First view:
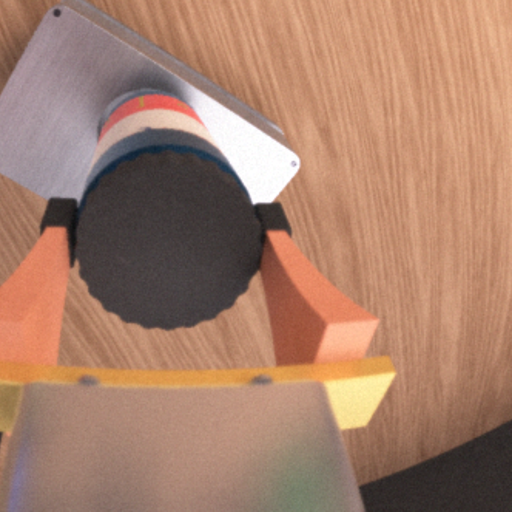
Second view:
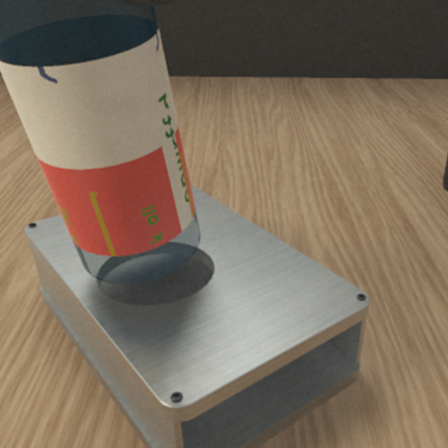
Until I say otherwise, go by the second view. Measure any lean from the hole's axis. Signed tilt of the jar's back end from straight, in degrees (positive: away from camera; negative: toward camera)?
-7°

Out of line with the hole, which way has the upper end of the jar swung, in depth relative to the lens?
Toward the lens

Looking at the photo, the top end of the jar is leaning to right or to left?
left

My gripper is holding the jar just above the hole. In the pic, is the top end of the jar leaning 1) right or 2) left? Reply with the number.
2

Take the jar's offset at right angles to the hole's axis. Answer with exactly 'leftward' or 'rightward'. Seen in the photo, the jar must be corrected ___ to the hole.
rightward

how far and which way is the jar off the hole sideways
5 mm left

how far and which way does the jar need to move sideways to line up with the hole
5 mm right
